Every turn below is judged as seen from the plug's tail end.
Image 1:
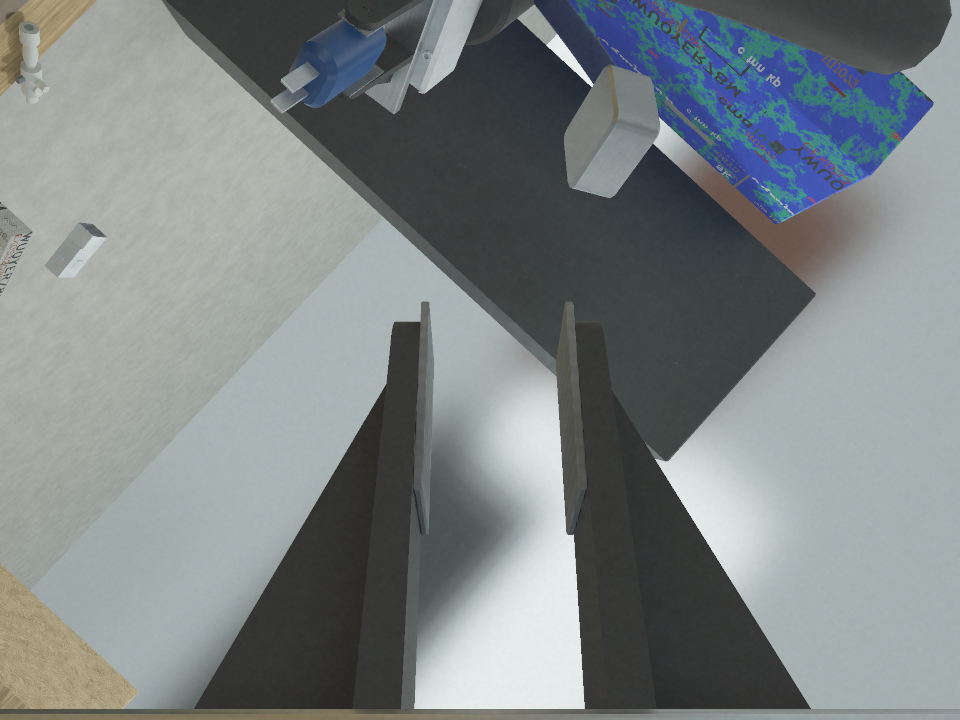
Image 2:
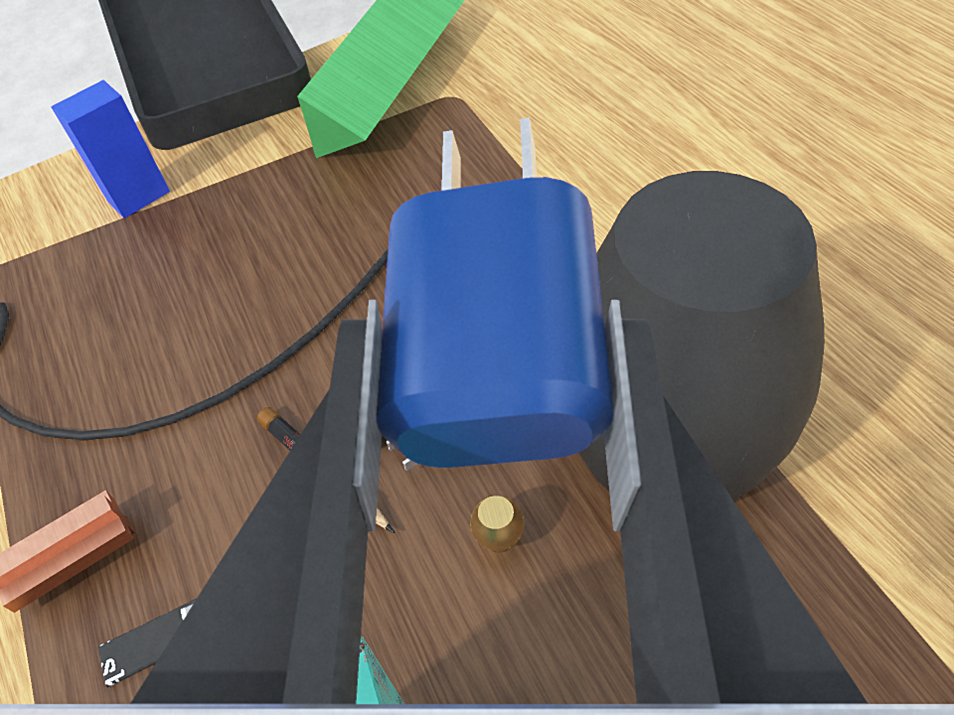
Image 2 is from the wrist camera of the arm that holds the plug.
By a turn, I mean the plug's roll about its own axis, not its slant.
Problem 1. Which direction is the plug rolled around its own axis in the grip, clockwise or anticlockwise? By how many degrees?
12° anticlockwise

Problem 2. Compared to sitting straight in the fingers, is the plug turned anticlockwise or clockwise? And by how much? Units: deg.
12° anticlockwise
